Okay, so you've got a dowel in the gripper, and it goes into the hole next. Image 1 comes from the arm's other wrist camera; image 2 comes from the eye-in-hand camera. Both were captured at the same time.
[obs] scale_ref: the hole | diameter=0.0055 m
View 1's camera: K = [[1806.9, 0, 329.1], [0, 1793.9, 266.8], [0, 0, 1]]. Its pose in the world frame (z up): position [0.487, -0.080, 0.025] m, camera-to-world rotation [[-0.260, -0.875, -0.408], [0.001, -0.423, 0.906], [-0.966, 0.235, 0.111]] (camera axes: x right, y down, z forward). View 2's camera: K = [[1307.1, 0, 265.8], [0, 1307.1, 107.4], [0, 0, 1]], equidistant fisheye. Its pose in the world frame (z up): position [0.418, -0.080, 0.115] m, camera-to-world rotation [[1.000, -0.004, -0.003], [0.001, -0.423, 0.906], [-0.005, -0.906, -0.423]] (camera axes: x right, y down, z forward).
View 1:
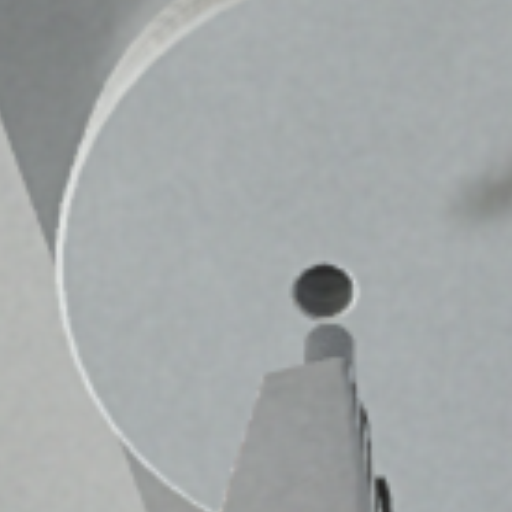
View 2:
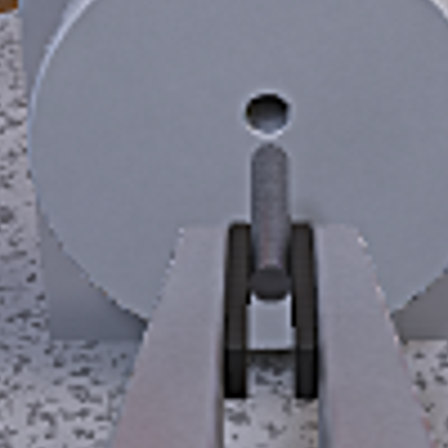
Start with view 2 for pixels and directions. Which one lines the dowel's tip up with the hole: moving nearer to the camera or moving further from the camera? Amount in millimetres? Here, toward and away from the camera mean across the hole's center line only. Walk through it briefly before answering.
View 2: tip at (270, 160), hole at (268, 115)
View 1: tip at (329, 345), hole at (324, 292)
Let g be the gap along the axis, d the offset away from view 2's camera, and s the offset to the right in view 2
s ≈ 0.2 mm
In view 2 it looks 5.3 mm out along the axis: 0.43 g + 0.9 d = 5.3
In view 1 it looks 4.6 mm out along the axis: 0.44 g - 0.24 d - 0.87 s = 4.6
Solving: g = 11.2 mm, d = 0.6 mm
Answer: 0.6 mm nearer
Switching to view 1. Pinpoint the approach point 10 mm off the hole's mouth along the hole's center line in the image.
(324, 342)
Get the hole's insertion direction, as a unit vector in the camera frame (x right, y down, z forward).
[0.00, -0.42, 0.91]
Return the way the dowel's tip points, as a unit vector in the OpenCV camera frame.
[0.00, -0.42, 0.91]
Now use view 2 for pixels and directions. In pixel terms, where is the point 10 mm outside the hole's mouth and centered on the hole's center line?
(268, 151)
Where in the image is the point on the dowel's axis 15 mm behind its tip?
(270, 222)
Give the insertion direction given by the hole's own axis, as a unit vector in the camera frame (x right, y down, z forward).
[0.00, -0.42, 0.91]
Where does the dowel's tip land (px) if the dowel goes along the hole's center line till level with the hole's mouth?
(269, 119)
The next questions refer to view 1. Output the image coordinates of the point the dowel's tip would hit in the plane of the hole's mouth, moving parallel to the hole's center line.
(329, 289)
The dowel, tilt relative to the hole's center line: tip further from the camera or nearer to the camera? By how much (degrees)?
Unclear from this view: probably between 27° nearer and 12° further. I'd look again from closer, or from another side.
